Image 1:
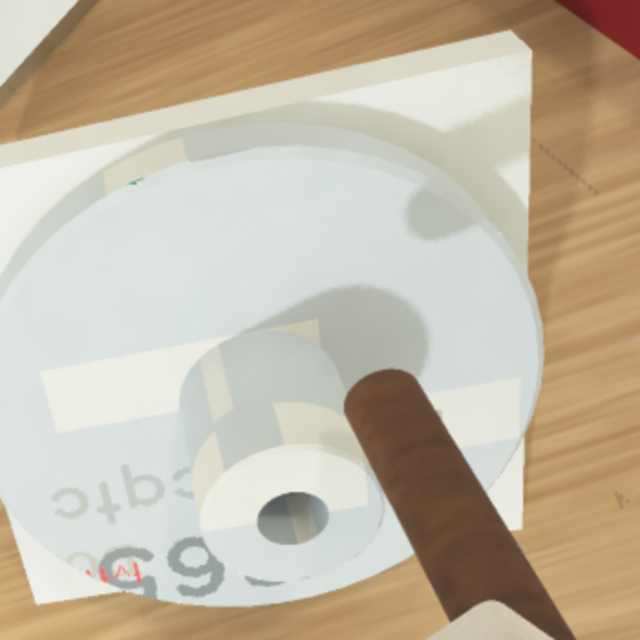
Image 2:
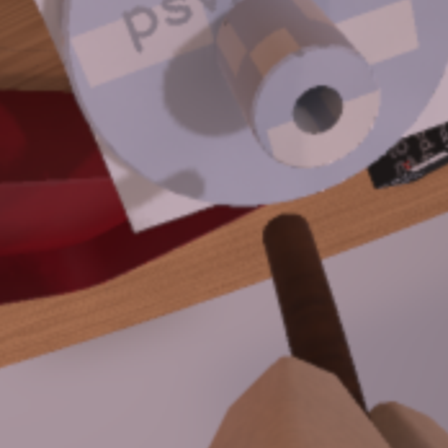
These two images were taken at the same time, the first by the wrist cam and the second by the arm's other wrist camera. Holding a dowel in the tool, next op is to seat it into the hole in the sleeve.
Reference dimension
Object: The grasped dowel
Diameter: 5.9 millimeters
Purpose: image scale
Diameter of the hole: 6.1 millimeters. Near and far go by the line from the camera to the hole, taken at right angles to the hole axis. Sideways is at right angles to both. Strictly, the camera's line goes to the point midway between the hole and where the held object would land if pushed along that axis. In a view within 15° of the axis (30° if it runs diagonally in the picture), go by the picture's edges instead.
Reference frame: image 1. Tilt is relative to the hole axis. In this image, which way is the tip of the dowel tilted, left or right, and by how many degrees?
Left, 4 degrees

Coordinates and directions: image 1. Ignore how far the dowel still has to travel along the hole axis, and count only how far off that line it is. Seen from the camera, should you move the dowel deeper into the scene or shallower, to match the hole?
Deeper

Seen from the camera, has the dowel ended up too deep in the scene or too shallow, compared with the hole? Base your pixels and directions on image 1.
Too shallow

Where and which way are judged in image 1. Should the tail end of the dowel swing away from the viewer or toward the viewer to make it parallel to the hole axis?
Toward

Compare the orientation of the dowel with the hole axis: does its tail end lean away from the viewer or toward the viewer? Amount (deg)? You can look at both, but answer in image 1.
Away, 3°
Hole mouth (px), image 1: (292, 519)
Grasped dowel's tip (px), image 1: (382, 400)
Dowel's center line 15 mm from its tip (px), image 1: (457, 535)
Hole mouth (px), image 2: (318, 110)
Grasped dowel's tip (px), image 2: (286, 233)
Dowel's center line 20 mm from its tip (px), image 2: (320, 353)
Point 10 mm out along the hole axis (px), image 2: (348, 157)
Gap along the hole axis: 3 mm
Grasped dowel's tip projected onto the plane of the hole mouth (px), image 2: (280, 220)
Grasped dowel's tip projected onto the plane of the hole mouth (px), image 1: (373, 380)

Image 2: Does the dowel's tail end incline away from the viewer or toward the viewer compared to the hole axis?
Toward

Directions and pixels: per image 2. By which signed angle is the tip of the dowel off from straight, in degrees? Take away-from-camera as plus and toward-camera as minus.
+3°
